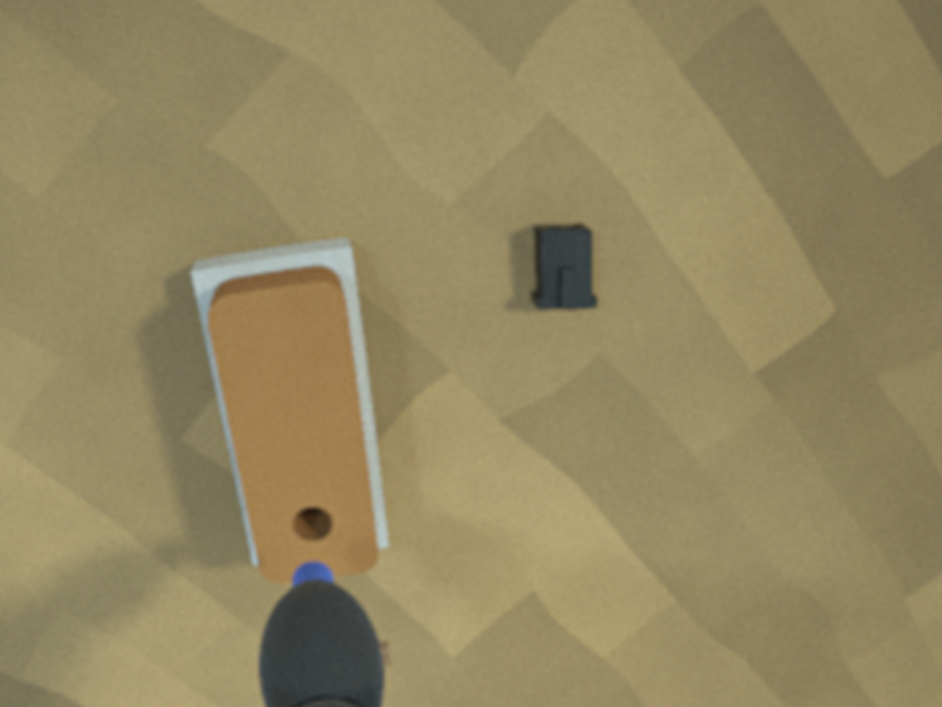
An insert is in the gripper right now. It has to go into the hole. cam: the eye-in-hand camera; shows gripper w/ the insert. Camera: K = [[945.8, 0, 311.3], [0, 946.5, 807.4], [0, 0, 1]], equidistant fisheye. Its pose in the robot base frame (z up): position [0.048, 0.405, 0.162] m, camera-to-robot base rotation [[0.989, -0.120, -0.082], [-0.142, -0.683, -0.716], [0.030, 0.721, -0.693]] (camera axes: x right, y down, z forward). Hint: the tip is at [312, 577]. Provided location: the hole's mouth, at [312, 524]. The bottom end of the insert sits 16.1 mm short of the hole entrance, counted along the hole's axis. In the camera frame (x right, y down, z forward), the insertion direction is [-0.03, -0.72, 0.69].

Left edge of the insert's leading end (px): [292, 579]
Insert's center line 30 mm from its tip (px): [323, 689]
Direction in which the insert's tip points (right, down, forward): [-0.04, -0.68, 0.73]
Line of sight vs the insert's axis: 29°
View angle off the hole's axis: 29°
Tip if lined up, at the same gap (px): [315, 573]
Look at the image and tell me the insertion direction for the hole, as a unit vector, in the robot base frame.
[0.00, 0.00, -1.00]
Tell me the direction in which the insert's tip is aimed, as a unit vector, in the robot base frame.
[-0.02, -0.05, -1.00]
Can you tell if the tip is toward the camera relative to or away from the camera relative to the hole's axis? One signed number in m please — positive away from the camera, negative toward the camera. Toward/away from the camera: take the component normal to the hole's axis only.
0.001
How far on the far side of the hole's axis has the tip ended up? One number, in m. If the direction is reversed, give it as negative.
0.001
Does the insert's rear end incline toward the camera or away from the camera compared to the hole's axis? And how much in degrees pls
Toward, 3°
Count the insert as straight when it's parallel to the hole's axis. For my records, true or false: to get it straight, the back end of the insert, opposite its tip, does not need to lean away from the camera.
False
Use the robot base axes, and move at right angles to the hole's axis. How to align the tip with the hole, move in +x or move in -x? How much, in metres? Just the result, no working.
+x, 0.001 m
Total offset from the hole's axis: 0.001 m
